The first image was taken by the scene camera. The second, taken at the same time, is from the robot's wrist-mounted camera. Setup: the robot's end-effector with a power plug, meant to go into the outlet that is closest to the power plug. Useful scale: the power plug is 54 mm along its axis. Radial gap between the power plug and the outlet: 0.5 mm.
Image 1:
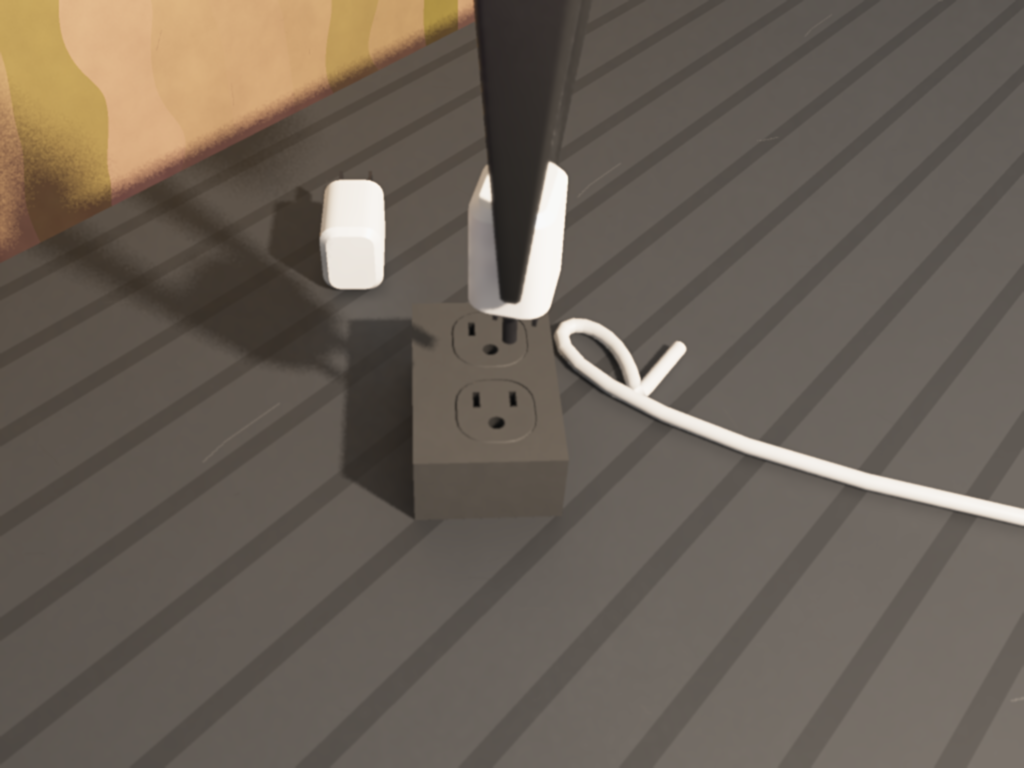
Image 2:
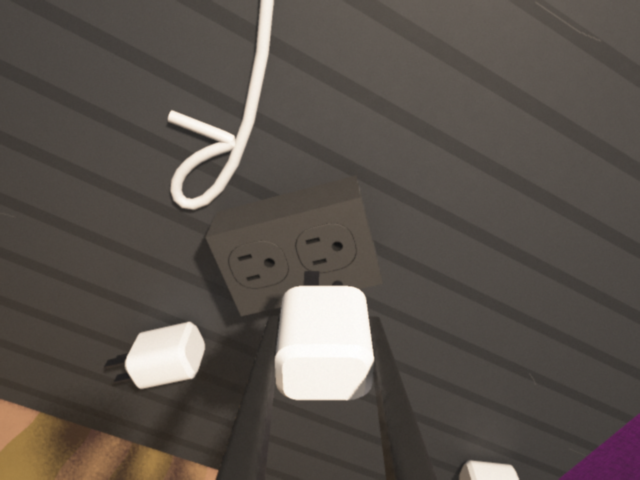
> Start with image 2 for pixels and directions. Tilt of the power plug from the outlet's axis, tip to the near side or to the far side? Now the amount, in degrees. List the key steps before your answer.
Tip at (323, 284)
50 mm back along its center line: (324, 369)
If it were straight, that would be at (324, 367)
The difference has a component of 1.6 px to the far side
At about 2.22 px/mm, that's 1.6 / 2.22 = 0.7 mm
Its back end leans asin(0.7 / 50) = 1° that way, so its tip points to the near side
So: Near side, 1 deg
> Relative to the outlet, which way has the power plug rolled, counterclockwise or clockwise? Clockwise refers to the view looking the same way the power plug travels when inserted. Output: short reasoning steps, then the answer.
Across its tip, its midline runs from (304, 284) to (342, 284)
Matched to the outlet, that would run from (305, 288) to (342, 280)
So it's rolled about 16° clockwise
So: Clockwise
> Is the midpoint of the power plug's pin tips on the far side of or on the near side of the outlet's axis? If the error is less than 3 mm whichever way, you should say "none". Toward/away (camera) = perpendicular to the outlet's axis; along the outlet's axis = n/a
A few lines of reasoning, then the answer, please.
Image 2: tip at (323, 284), outlet at (326, 249)
Image 1: tip at (512, 328), outlet at (495, 410)
Let g be the gap along the axis, d the offset away from image 2's camera, and s the offset to the right in image 2
s ≈ -1.2 mm
In image 2 it looks 15.1 mm out along the axis: 0.49 g + 0.87 d = 15.1
In image 1 it looks 26.3 mm out along the axis: 0.69 g + 0.11 d - 0.72 s = 26.3
Solving: g = 37.5 mm, d = -3.7 mm
So: Near side
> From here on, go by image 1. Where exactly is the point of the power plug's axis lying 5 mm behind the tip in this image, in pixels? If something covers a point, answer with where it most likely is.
(513, 316)
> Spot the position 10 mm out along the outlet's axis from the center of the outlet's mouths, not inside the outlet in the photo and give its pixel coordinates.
(496, 389)
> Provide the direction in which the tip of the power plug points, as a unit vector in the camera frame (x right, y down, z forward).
[-0.03, 0.71, 0.71]
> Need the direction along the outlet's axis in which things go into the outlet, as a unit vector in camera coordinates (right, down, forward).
[-0.05, 0.70, 0.71]
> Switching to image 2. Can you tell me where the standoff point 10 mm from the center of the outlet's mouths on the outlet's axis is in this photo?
(326, 259)
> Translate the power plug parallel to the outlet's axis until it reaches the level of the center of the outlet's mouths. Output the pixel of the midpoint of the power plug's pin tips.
(323, 242)
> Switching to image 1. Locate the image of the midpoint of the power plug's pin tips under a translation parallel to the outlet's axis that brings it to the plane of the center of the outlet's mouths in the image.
(507, 409)
